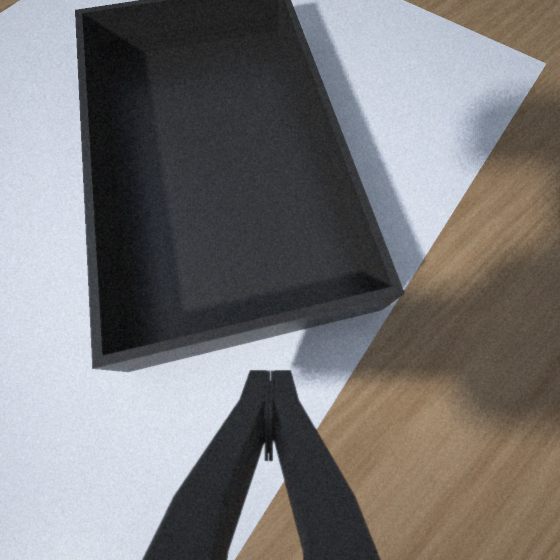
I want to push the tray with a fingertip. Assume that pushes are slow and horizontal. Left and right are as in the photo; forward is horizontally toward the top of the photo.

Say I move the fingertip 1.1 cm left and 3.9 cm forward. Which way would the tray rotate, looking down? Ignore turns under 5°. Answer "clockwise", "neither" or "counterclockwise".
neither
